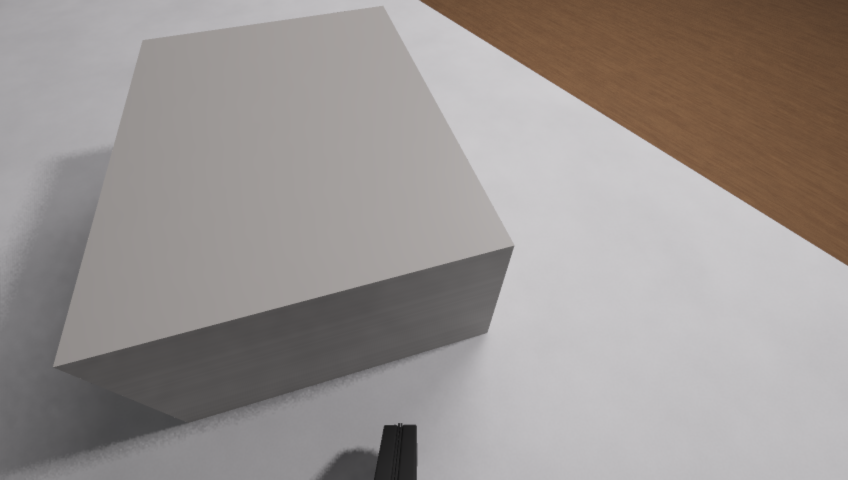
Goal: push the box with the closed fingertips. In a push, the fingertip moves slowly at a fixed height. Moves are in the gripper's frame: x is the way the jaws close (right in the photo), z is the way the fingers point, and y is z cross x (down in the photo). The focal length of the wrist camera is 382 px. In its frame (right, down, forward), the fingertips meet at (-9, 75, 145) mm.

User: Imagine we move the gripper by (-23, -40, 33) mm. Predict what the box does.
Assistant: It slides along with almost no turn.
